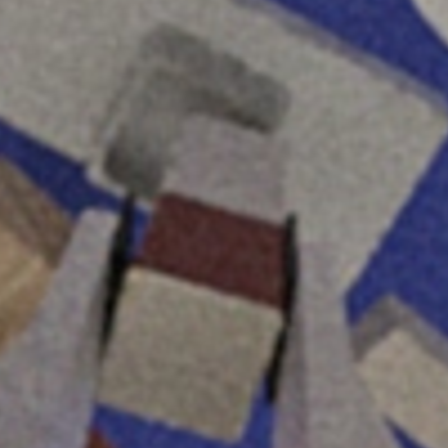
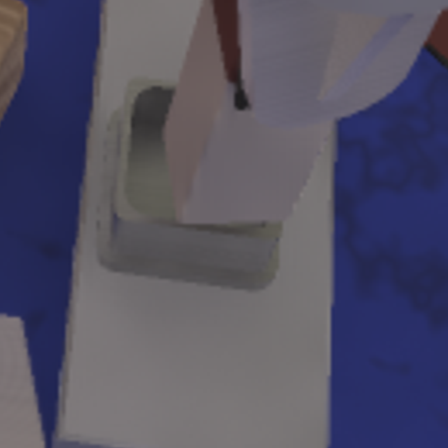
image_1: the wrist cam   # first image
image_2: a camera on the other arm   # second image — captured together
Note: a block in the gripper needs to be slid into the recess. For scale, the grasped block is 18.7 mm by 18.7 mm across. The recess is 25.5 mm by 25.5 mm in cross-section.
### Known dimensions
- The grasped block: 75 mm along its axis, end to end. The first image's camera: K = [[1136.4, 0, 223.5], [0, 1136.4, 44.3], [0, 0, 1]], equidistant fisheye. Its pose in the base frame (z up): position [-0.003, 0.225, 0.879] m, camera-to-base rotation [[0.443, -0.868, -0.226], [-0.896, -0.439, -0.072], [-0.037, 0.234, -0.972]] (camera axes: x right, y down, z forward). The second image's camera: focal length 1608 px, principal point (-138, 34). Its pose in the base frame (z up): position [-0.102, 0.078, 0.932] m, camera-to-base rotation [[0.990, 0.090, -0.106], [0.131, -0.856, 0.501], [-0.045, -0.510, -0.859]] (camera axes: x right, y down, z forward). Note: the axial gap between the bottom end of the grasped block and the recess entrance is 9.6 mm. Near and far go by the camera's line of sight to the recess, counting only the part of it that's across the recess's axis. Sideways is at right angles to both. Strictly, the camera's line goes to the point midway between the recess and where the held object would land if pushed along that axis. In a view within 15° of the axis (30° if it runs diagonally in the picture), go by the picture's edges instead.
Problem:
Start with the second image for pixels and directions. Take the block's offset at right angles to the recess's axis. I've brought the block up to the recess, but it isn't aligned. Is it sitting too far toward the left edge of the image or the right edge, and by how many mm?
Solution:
The right edge, 4 mm
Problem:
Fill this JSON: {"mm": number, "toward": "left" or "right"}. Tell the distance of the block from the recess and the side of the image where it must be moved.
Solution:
{"mm": 4, "toward": "left"}
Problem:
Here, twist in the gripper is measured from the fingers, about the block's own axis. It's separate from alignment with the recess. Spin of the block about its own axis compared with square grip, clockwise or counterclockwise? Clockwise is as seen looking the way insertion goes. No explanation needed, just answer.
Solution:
Clockwise
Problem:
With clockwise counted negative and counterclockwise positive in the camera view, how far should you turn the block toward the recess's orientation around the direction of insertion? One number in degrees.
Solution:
-12°
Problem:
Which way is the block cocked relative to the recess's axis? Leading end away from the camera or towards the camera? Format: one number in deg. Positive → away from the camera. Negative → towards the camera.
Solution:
-3
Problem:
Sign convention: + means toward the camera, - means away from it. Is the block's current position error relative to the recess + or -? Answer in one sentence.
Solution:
The error is +.
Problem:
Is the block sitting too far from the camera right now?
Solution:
No
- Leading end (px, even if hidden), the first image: (224, 173)
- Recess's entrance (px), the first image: (183, 149)
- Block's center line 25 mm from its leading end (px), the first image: (215, 219)
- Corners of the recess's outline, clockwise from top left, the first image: (154, 60), (275, 124), (210, 234), (93, 173)
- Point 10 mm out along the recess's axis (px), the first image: (179, 167)
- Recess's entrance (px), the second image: (202, 156)
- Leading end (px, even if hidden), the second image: (224, 173)
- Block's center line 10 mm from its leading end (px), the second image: (236, 144)
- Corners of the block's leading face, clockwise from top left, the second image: (165, 129), (268, 126), (286, 219), (179, 223)
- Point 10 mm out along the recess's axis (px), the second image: (210, 129)
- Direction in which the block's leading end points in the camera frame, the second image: [0.01, 0.54, 0.84]
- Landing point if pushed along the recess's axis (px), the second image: (216, 198)
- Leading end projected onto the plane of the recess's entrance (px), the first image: (226, 155)
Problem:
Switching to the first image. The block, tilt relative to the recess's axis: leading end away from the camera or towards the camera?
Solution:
Away
